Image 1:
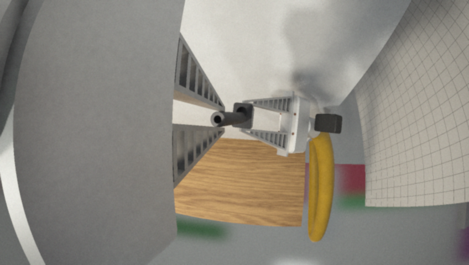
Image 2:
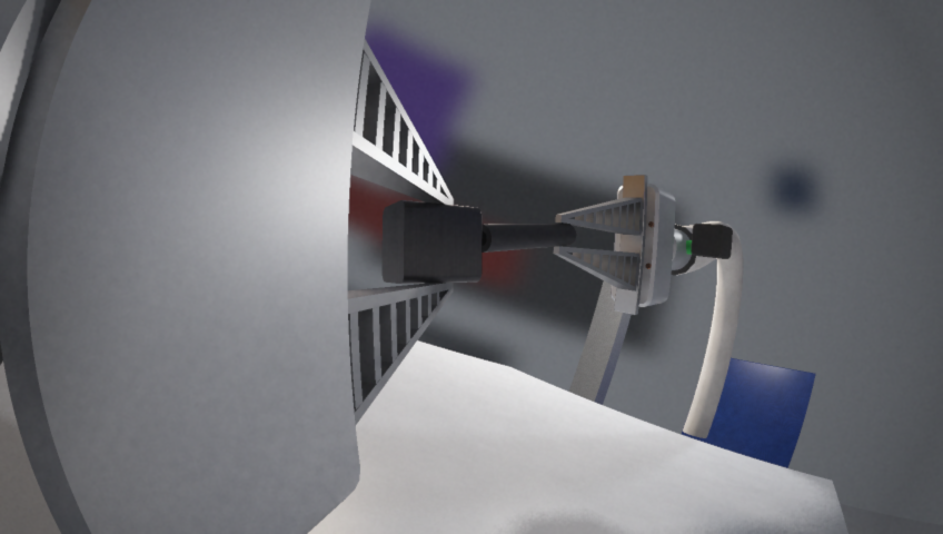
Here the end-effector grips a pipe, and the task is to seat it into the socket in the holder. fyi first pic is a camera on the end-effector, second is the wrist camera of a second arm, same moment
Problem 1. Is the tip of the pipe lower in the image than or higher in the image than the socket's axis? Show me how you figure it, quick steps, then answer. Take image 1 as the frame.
Tip at (240, 117), socket at (241, 112)
Gap along the axis ≈ 8.6 mm
Pushed straight in, it lands at (241, 118)
Its miss has a component of 6.3 px down in the image
Scale that way ≈ 0.77 px/mm
Offset = 6.3 / 0.77 = 8.2 mm
=> lower
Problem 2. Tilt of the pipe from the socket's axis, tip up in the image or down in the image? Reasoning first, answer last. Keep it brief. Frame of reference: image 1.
Tip at (240, 117)
50 mm back along its center line: (226, 118)
If it were straight, that would be at (234, 114)
The difference has a component of 3.8 px down in the image
At about 1.02 px/mm, that's 3.8 / 1.02 = 3.7 mm
Its tail end leans asin(3.7 / 50) = 4° that way, so its tip points up in the image
=> up
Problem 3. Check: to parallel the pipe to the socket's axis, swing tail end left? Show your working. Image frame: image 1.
Tip at (240, 117)
50 mm back along its center line: (226, 118)
If it were straight, that would be at (234, 114)
The difference has a component of 7.2 px left
At about 1.01 px/mm, that's 7.2 / 1.01 = 7.1 mm
Its tail end leans asin(7.1 / 50) = 8° that way, so its tip points right
=> no
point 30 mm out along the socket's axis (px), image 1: (238, 109)
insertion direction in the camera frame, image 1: [0.16, -0.02, 0.99]
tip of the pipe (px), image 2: (481, 238)
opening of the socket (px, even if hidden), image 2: (465, 255)
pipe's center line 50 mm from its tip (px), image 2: (544, 235)
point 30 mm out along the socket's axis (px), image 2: (515, 256)
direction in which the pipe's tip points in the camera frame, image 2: [-0.75, 0.09, -0.65]
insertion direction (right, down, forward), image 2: [-0.84, 0.00, -0.55]
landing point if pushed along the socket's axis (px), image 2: (466, 237)
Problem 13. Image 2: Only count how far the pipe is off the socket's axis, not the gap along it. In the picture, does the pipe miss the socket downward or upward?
It misses upward in the picture.
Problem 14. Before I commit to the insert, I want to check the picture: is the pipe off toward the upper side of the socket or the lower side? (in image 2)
It's off toward the upper side in the picture.
